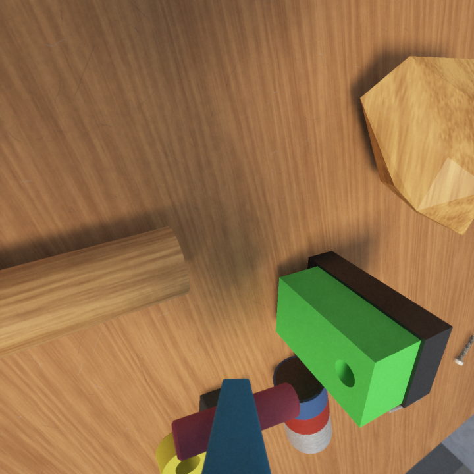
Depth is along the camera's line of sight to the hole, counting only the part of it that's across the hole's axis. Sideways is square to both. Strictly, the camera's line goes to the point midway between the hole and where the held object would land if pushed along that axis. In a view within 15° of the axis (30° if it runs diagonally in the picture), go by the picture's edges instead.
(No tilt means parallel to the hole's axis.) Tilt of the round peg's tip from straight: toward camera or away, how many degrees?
Toward, 3°
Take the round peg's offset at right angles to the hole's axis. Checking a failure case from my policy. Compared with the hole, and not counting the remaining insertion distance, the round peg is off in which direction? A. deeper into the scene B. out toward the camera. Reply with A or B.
B
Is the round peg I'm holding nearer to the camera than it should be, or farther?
It's nearer than it should be.
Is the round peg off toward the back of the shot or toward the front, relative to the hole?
Toward the front
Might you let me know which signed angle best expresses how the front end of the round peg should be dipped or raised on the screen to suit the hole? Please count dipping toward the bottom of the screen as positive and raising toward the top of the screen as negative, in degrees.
-5°
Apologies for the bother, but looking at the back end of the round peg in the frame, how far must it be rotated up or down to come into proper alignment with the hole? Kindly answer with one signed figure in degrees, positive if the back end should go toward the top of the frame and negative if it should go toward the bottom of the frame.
-5°
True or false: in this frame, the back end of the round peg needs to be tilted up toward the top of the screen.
False
